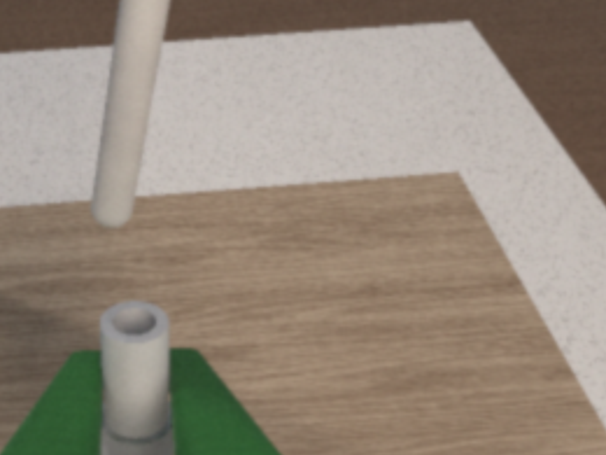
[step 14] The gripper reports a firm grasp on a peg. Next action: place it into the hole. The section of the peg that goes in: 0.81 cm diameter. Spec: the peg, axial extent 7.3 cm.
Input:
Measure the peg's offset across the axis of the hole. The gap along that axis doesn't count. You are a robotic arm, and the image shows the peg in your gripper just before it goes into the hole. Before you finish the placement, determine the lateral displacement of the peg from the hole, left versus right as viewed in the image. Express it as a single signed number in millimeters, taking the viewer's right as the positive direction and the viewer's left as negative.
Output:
-4.4 mm
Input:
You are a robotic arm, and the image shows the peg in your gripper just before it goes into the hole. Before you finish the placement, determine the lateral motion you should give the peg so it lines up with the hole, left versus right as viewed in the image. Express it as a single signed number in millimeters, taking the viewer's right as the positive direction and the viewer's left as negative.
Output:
+4.4 mm
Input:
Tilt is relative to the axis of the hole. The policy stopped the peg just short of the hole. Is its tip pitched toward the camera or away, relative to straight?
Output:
Its tip is pitched away from the camera.
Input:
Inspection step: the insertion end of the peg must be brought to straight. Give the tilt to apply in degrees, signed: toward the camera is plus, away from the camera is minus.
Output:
4.7°
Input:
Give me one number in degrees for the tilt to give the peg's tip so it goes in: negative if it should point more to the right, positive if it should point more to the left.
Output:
-9.6°
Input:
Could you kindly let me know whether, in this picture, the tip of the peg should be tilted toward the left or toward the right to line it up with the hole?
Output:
The tip should be tilted toward the right.
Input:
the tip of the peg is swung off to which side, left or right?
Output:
left
